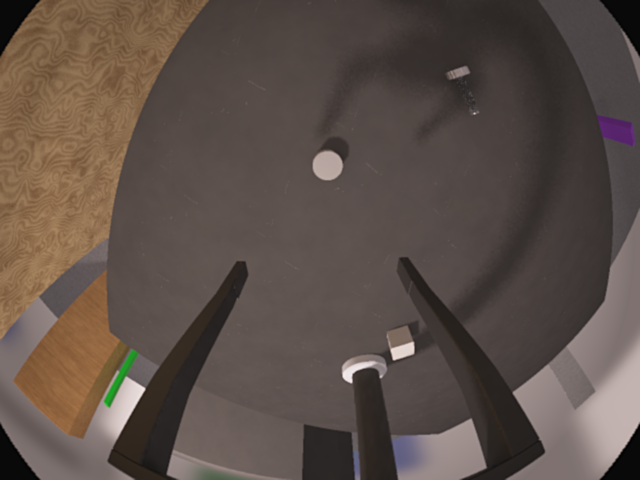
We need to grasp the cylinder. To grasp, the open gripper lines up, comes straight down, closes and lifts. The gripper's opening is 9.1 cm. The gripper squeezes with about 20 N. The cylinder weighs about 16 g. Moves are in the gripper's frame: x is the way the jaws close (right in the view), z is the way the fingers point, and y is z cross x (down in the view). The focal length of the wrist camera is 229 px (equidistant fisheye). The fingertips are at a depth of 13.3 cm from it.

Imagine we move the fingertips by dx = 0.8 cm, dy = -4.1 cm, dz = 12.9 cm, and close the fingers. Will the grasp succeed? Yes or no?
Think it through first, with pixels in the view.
Open fingertips: (283, 165) and (370, 163)
Their height above the table: 1.3 cm
Way in: clear.
The fingers overlap it by 1.4 cm from their tips.
Width at the pads: 2.8 cm
Once gripped, the pads press on it head-on.
Weight: about 16 g
Center of mass: (327, 164), 0.0 cm horizontally from the middle of where it's gripped
The pads can hold that.
Answer: Yes
